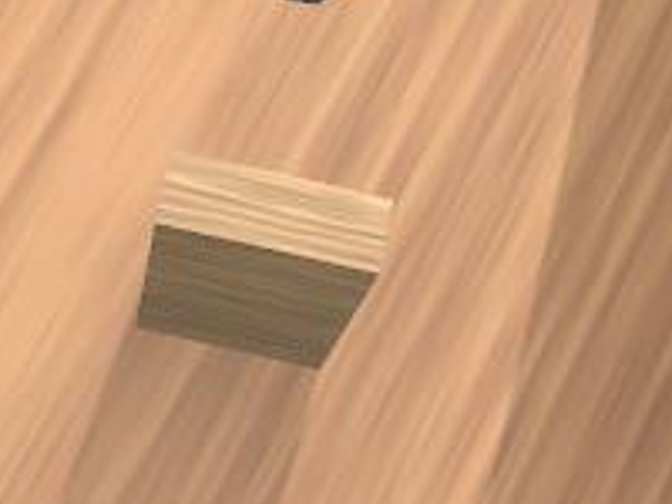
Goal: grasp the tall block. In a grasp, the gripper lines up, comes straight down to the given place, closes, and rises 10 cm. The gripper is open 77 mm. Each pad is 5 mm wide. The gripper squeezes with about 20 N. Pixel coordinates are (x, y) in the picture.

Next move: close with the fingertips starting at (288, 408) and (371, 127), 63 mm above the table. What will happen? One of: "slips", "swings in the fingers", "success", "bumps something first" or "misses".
success
